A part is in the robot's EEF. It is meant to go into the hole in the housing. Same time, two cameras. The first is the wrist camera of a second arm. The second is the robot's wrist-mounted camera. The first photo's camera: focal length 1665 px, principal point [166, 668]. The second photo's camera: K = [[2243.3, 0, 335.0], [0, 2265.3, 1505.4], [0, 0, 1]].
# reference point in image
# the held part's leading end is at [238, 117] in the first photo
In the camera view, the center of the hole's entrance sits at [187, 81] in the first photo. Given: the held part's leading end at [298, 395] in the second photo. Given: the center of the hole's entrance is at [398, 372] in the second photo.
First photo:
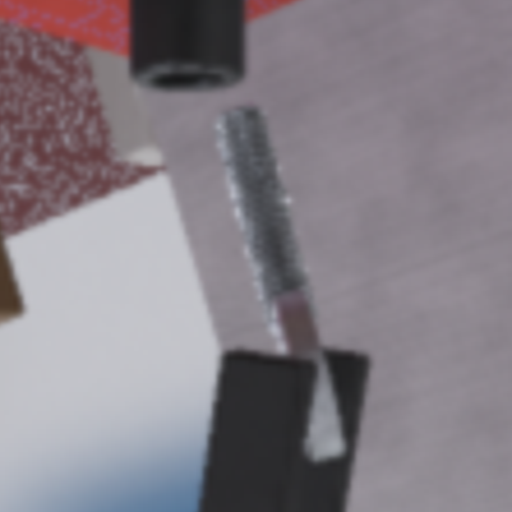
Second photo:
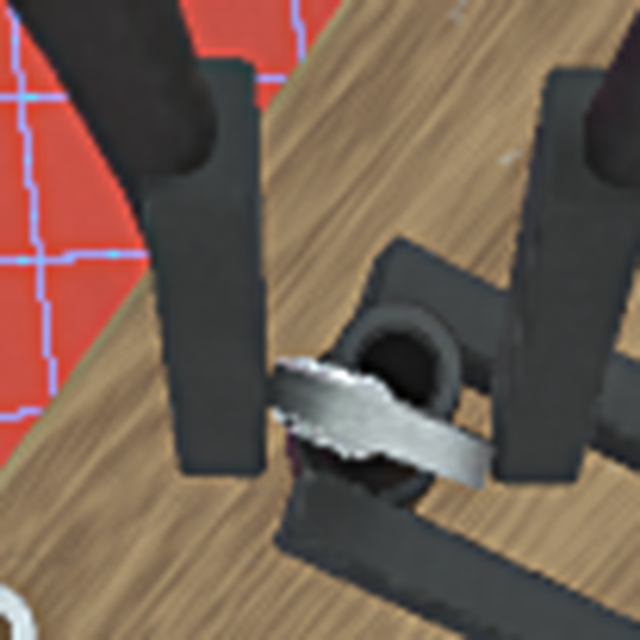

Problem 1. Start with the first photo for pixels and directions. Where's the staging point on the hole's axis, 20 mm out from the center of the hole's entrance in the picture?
[190, 308]
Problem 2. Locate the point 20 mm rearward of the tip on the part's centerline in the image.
[291, 317]
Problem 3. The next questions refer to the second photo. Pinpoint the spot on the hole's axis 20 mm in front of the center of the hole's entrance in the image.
[435, 293]
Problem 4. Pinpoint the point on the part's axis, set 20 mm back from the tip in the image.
[360, 417]
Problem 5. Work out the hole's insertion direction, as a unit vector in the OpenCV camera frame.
[-0.10, -0.22, 0.97]
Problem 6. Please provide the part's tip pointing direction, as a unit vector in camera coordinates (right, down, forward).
[-0.22, -0.49, 0.84]
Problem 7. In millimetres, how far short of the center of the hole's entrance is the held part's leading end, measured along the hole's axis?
1.8 mm
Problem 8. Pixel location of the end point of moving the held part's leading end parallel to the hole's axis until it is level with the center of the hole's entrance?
[296, 401]
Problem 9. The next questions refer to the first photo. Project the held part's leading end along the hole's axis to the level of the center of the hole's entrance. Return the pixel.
[238, 96]
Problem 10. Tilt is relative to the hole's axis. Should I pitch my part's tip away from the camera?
No.
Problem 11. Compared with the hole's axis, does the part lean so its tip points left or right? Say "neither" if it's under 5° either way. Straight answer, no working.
Left
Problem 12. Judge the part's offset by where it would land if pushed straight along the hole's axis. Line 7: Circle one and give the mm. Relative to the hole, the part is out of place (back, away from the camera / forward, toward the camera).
Back, away from the camera, 6.7 mm
